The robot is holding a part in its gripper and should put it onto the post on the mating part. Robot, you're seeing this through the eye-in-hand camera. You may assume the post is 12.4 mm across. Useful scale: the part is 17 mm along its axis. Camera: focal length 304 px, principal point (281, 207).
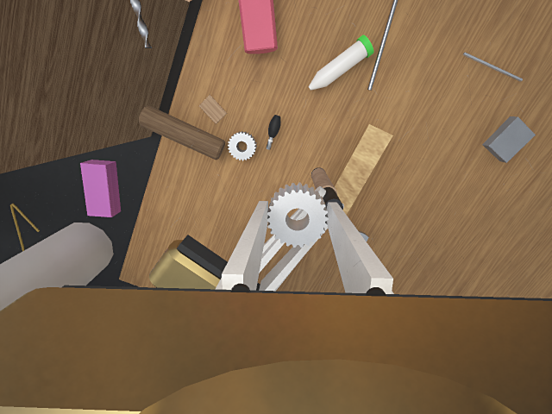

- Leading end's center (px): (296, 209)
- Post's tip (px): (333, 208)
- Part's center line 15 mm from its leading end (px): (297, 218)
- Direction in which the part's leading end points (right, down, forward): [0.03, -0.32, 0.95]
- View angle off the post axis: 19°
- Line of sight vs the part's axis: 19°
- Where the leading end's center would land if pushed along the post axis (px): (296, 203)
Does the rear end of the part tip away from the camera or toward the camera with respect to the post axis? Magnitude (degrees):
Away, 1°
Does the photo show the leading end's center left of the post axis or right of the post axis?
Left
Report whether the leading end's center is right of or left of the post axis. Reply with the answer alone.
Left
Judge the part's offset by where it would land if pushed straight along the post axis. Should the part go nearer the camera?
No
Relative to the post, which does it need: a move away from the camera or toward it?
away
